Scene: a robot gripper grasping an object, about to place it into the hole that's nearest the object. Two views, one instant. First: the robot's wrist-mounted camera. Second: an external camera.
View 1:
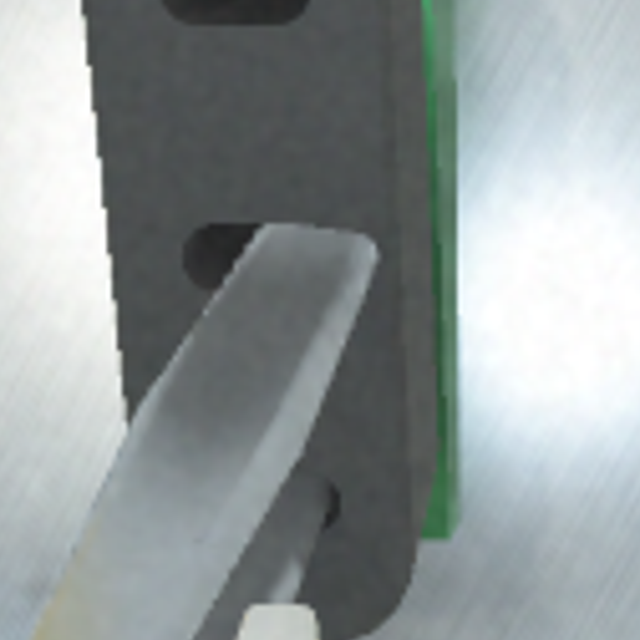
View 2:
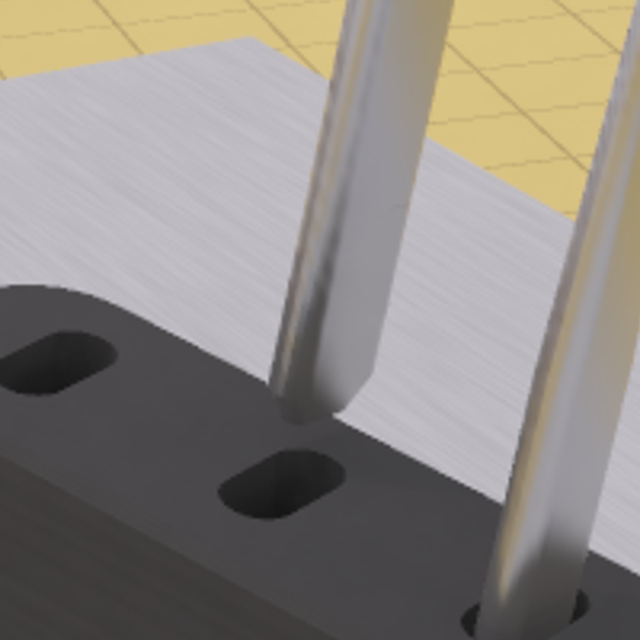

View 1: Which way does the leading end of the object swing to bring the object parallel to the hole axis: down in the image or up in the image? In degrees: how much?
Down, 0.3 deg

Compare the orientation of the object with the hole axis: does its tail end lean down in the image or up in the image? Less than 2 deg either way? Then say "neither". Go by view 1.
neither

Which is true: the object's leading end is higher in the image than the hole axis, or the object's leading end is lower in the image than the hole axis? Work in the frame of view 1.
Higher

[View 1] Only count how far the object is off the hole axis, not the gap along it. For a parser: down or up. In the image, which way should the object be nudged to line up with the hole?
down

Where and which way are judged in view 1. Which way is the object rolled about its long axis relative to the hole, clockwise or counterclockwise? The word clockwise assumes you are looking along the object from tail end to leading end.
Clockwise

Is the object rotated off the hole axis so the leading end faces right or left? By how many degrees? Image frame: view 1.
Left, 0.5 deg
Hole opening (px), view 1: (254, 259)
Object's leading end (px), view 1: (321, 241)
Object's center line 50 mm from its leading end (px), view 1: (245, 383)
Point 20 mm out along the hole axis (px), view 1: (220, 306)
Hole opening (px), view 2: (282, 483)
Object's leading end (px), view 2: (313, 411)
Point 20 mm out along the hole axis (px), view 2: (317, 308)
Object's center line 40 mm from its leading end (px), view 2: (389, 53)
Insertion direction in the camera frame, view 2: [-0.14, 0.85, 0.50]
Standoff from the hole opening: 3.9 mm
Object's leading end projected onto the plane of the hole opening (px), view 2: (307, 444)
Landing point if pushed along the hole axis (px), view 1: (325, 233)

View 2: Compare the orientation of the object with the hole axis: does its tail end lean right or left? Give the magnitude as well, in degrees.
Right, 0.5 deg
